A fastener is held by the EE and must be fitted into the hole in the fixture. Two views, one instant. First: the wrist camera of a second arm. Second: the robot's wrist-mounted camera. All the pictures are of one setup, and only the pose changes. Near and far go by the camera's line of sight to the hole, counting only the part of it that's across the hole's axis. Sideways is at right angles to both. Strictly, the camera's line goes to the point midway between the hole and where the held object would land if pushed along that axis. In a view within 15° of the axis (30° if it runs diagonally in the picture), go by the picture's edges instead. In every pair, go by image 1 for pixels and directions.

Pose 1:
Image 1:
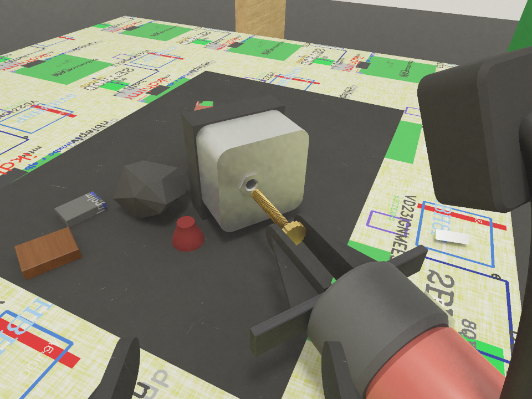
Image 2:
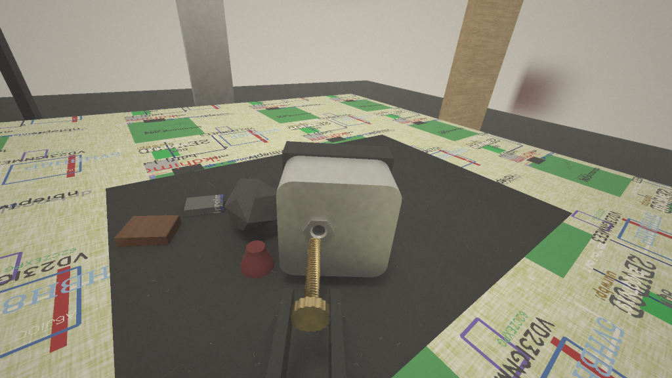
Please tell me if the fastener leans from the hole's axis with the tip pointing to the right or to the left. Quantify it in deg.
0°
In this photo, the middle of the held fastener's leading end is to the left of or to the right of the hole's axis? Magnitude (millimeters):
2.1 mm left
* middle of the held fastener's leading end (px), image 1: (255, 192)

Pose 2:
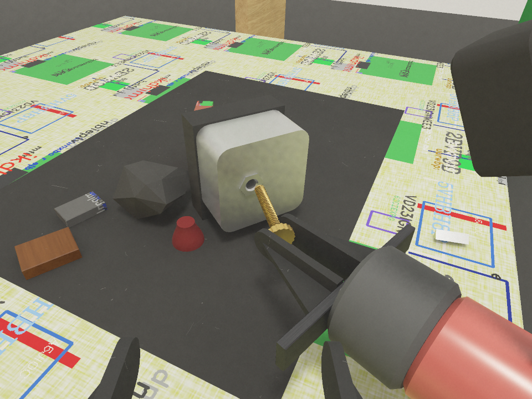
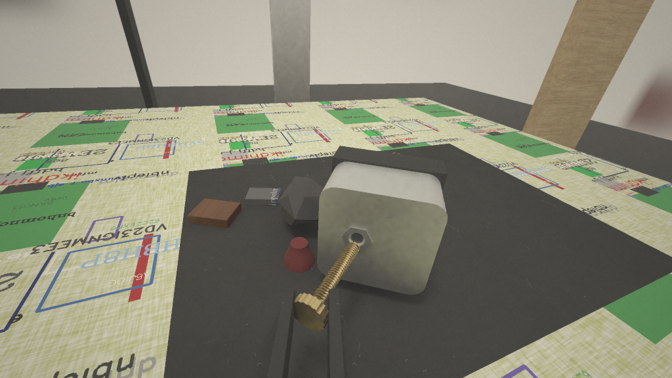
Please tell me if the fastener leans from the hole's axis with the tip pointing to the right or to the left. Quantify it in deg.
12° right
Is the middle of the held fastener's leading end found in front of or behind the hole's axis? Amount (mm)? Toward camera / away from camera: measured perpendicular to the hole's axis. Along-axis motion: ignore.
3.7 mm in front
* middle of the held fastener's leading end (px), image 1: (259, 188)

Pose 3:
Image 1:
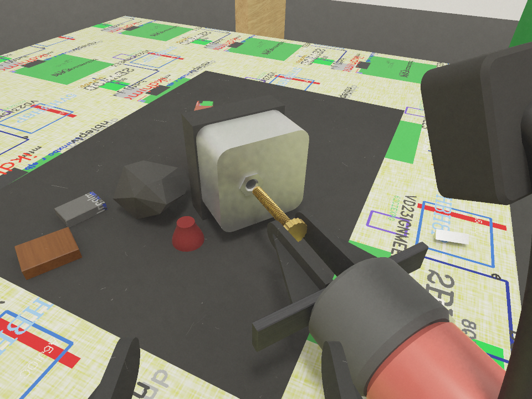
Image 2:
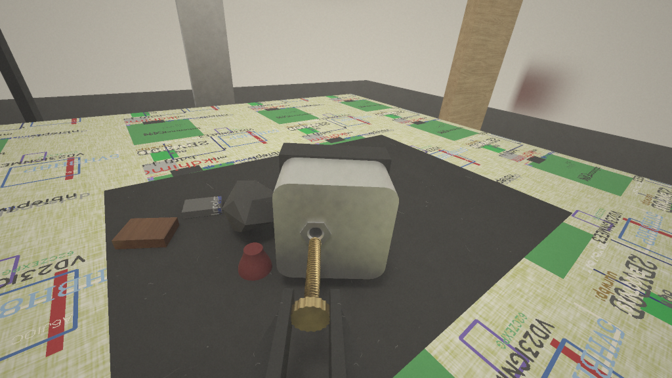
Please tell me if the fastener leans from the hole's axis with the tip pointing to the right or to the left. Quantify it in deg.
0°
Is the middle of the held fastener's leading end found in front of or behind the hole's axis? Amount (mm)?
0.0 mm
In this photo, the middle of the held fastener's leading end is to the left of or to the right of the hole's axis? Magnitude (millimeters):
0.0 mm
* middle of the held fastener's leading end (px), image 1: (256, 190)

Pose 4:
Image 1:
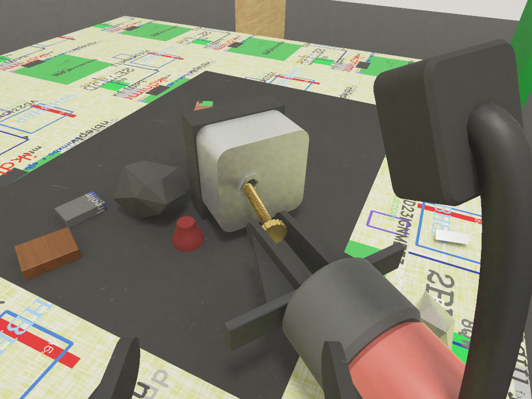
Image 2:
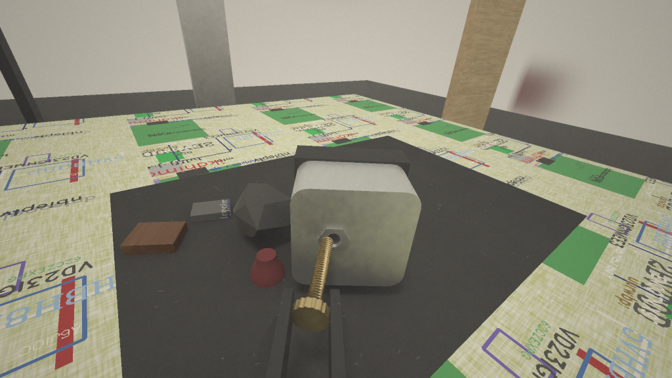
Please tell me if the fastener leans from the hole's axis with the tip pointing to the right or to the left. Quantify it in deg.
8° right
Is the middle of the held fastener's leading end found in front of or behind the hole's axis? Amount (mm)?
2.1 mm in front
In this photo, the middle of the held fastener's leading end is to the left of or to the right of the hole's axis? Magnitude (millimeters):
3.4 mm left
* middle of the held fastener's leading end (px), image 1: (247, 187)

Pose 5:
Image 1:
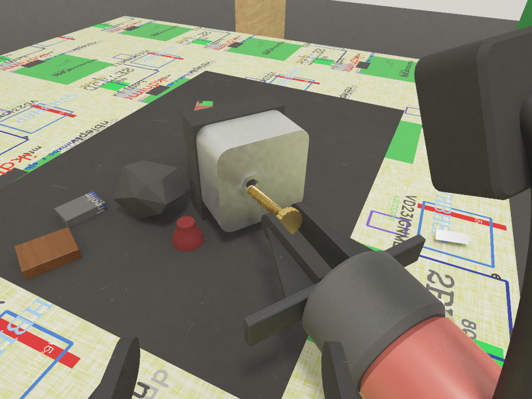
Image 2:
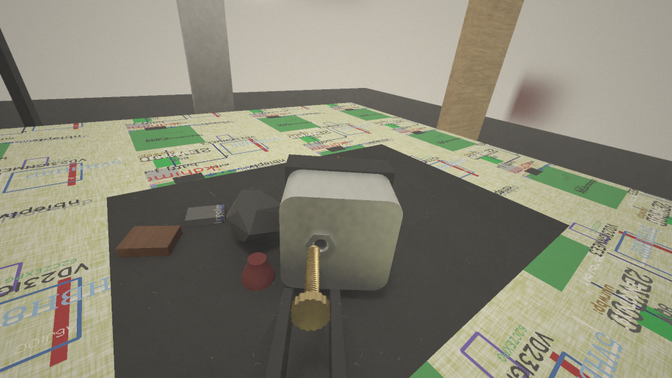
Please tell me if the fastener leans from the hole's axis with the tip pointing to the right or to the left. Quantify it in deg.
5° left
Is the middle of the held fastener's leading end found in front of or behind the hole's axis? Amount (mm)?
3.5 mm in front
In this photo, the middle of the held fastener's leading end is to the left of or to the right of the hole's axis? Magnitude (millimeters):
2.8 mm left
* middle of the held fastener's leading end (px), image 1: (251, 189)
